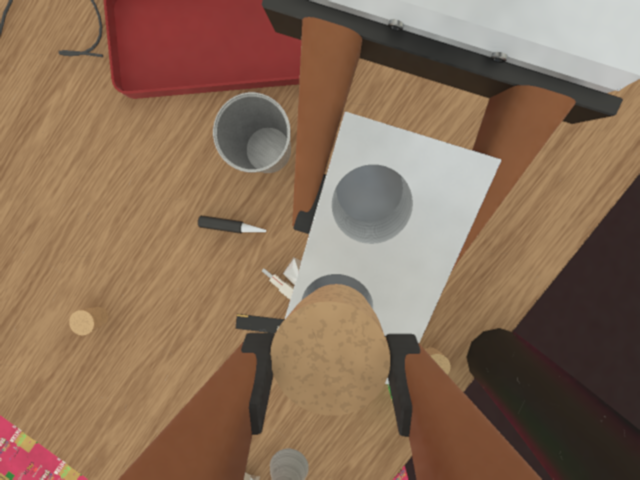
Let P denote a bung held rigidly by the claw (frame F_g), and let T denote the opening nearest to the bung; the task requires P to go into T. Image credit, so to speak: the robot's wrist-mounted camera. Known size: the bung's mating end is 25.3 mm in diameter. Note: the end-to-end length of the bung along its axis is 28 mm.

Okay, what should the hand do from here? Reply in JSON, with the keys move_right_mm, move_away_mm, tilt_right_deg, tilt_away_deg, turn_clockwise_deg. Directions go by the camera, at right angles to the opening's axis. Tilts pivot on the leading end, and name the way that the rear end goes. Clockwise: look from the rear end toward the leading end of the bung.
{"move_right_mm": -0.3, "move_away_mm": 5.9, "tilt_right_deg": 1, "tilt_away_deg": 11, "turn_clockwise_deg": 0}
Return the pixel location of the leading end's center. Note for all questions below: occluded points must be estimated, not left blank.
(336, 319)
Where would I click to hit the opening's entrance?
(336, 307)
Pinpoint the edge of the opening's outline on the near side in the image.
(340, 274)
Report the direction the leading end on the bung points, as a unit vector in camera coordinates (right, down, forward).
[0.09, -0.14, 0.99]
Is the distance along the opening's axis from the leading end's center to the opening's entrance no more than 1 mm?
No
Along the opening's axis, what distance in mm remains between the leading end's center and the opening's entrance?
18 mm
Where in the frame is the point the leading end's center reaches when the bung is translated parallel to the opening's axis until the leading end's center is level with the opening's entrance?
(339, 292)
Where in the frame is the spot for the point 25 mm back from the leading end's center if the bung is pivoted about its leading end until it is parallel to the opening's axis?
(330, 372)
